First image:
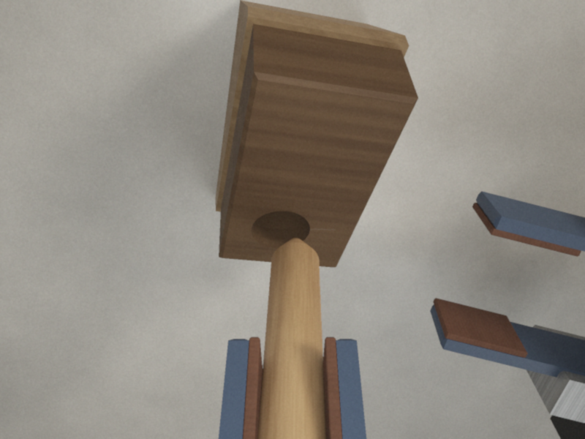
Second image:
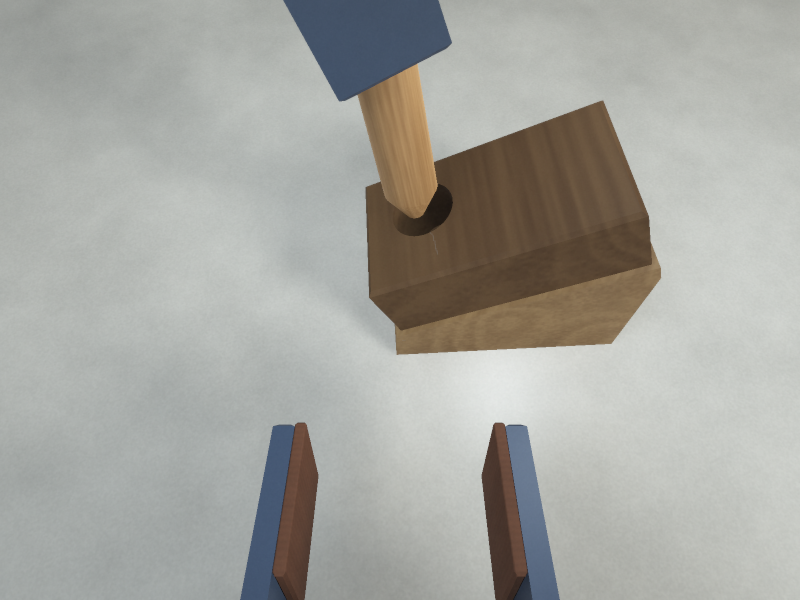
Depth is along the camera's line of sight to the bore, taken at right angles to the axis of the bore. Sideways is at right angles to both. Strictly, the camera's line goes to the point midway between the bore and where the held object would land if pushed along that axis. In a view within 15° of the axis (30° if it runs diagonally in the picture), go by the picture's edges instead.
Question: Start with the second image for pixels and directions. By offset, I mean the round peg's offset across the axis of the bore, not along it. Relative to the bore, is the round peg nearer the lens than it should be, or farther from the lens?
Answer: Nearer
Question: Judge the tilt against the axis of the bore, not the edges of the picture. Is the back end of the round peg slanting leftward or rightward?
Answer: It slants rightward.
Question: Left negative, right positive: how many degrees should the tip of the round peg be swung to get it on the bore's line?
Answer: 15°
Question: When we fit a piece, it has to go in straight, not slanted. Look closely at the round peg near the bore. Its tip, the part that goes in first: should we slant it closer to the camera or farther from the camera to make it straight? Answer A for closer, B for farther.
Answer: B
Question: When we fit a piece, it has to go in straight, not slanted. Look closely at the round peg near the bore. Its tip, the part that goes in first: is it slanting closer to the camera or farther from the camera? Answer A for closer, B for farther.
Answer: A
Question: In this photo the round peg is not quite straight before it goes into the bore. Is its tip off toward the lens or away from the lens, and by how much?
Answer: Toward the lens, 2°
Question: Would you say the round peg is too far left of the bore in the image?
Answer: Yes
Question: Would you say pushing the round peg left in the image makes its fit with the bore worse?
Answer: Yes
